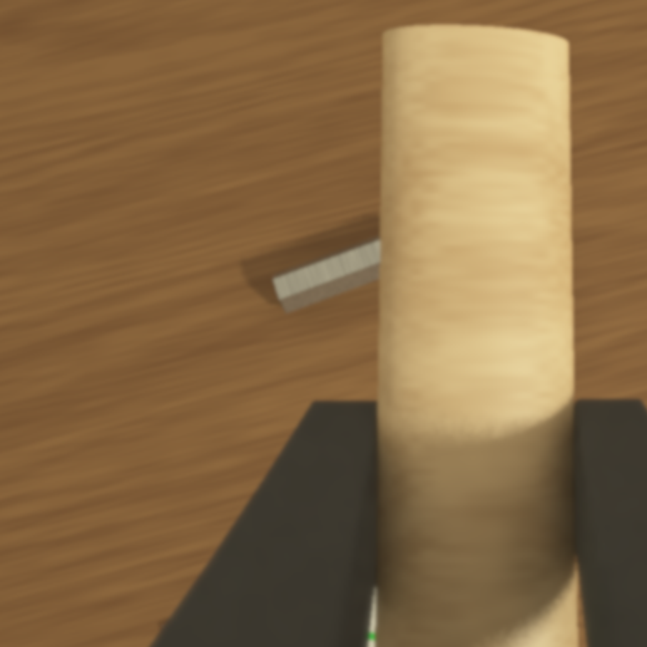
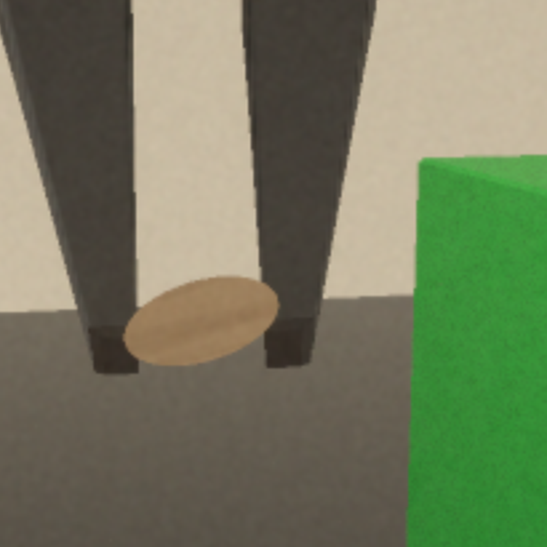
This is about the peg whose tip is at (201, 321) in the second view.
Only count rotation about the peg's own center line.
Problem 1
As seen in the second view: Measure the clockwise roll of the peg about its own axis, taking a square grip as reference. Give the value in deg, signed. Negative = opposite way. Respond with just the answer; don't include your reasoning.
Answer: -14

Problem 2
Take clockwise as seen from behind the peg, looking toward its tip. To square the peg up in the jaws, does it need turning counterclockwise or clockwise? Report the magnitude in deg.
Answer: 14° counterclockwise
